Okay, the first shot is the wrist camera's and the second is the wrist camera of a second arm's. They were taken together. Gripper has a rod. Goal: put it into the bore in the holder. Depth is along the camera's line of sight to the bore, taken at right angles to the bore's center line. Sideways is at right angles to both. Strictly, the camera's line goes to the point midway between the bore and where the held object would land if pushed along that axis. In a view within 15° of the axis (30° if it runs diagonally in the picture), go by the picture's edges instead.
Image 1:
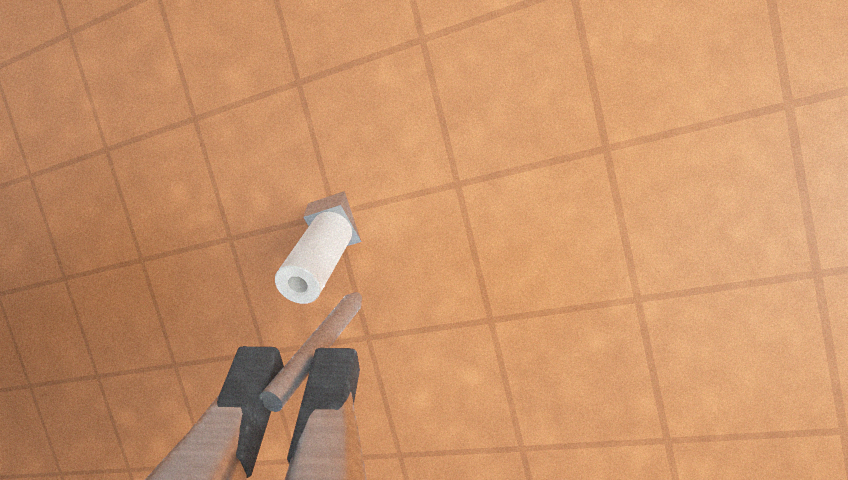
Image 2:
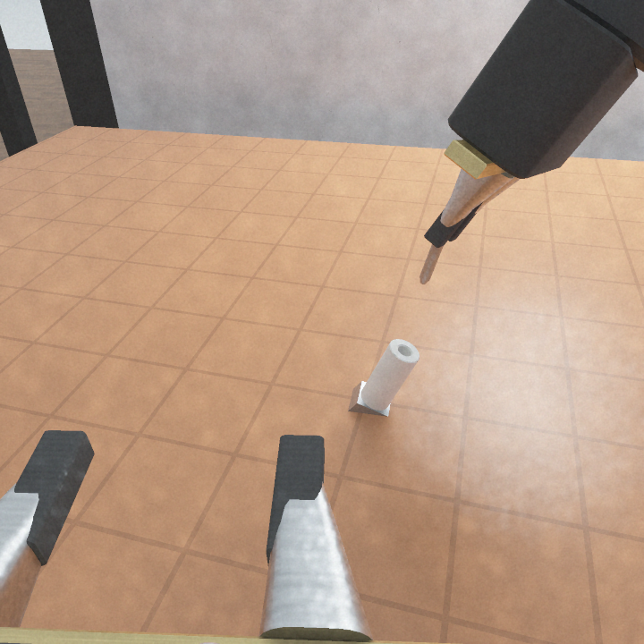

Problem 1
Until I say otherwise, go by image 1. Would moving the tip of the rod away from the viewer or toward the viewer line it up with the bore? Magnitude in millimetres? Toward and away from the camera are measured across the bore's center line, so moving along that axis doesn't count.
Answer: 26 mm away
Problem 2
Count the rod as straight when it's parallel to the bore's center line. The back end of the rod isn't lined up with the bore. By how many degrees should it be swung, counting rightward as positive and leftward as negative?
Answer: +10°
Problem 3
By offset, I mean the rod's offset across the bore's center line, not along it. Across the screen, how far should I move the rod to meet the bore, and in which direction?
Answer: 17 mm to the left
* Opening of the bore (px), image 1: (297, 285)
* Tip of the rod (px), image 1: (357, 296)
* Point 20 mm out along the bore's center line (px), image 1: (271, 326)
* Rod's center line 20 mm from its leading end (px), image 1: (322, 338)
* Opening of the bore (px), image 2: (405, 350)
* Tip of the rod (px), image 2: (422, 282)
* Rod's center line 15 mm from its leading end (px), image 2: (432, 258)
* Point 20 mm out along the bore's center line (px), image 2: (424, 320)
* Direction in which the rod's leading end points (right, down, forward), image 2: [-0.18, 0.73, 0.66]
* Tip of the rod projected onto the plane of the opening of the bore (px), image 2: (405, 311)
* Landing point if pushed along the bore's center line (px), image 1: (375, 256)
